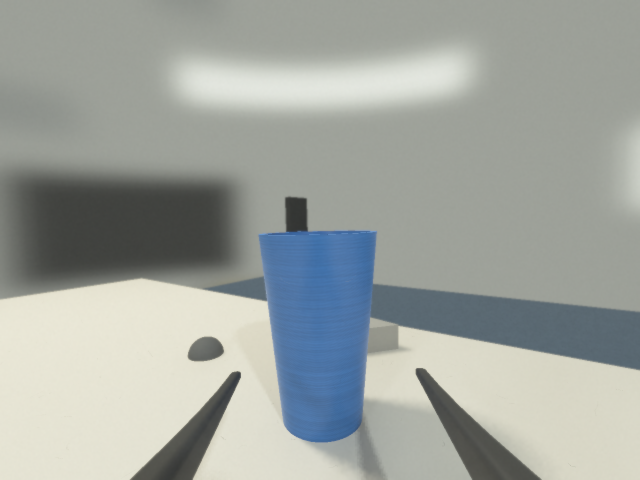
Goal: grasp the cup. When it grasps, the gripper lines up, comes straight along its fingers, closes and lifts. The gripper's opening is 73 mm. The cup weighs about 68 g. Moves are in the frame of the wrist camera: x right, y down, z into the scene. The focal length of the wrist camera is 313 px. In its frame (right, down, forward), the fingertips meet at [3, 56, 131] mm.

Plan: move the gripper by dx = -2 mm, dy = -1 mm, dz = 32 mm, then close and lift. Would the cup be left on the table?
Yes

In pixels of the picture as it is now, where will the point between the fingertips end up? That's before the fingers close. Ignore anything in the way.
[321, 344]

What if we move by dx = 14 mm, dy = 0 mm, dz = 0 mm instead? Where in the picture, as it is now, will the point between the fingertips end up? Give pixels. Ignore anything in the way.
[360, 372]

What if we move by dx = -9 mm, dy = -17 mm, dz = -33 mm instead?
[301, 364]

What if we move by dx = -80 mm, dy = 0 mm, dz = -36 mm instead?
[69, 422]

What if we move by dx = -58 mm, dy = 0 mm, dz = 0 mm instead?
[189, 373]
